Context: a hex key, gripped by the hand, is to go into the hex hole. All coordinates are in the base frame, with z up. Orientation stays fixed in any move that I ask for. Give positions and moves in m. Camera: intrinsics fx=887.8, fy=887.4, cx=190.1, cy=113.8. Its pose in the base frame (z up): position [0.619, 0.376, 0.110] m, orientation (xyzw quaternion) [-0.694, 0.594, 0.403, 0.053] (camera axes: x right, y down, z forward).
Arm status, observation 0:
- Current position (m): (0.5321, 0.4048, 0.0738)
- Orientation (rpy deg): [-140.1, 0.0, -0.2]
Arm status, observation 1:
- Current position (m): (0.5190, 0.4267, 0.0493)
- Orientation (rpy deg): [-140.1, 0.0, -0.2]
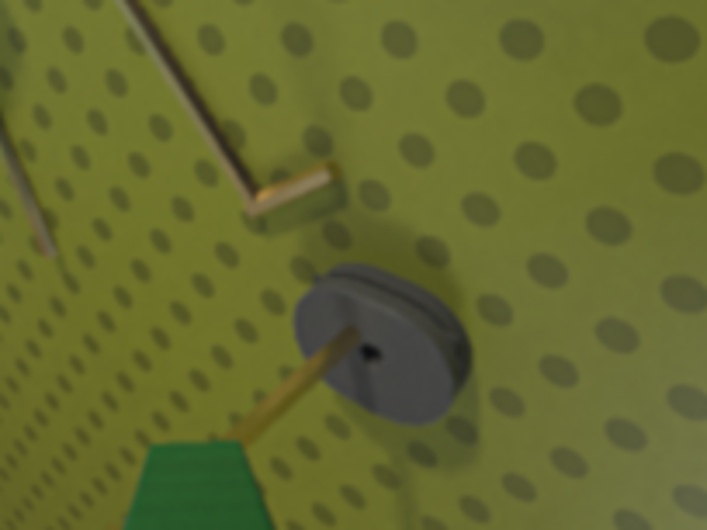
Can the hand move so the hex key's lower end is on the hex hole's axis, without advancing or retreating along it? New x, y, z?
(0.5158, 0.4234, 0.0493)
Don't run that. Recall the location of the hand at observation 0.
(0.5321, 0.4048, 0.0738)
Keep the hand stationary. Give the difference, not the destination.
(0.0000, 0.0000, 0.0000)
